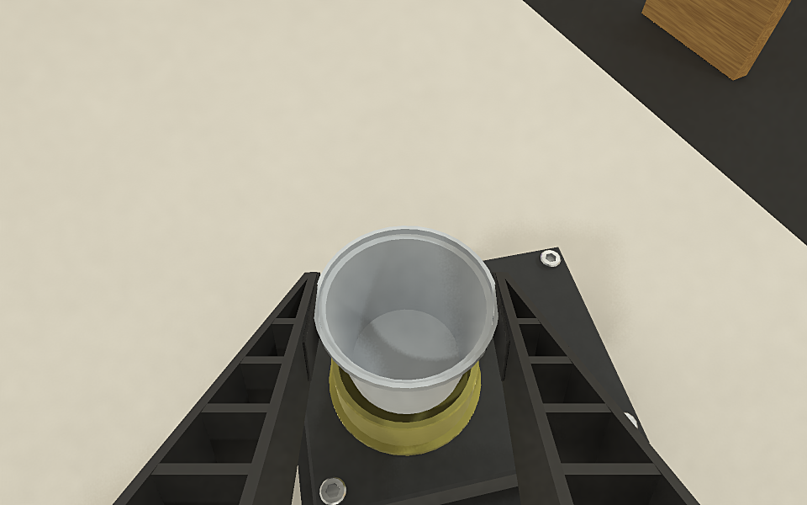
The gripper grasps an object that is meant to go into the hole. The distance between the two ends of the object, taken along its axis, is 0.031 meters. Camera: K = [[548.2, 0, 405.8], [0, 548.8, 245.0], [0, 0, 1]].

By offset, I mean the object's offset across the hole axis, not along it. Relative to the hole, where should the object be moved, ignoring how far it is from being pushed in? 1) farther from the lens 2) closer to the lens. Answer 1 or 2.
1
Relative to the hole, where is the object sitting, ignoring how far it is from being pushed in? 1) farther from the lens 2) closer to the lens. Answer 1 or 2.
2
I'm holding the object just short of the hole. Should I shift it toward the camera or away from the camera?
I should shift it away from the camera.
